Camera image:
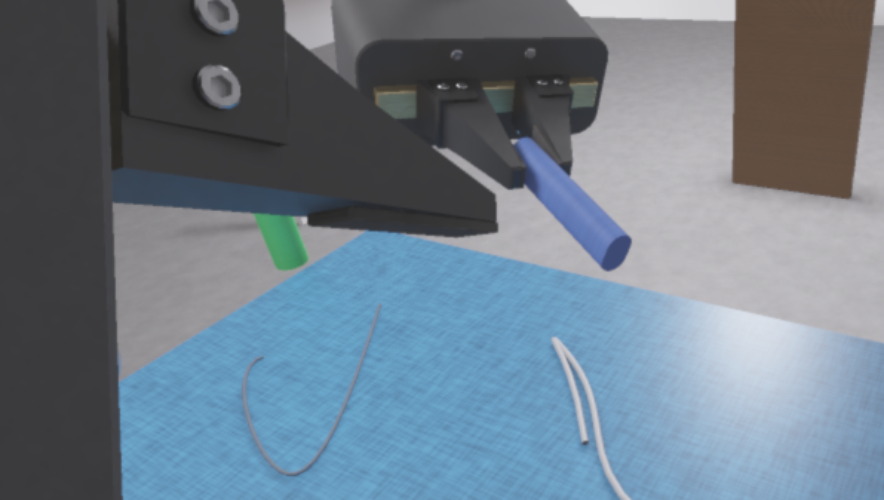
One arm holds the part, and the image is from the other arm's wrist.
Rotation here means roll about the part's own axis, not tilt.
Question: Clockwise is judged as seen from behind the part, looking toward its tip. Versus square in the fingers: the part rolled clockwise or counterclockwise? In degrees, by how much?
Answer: counterclockwise, 12.6°
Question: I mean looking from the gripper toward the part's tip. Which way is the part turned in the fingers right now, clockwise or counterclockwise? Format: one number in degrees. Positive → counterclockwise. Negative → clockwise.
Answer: +12.6
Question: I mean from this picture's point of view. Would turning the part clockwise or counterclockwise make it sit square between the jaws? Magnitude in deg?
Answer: counterclockwise, 12.6°
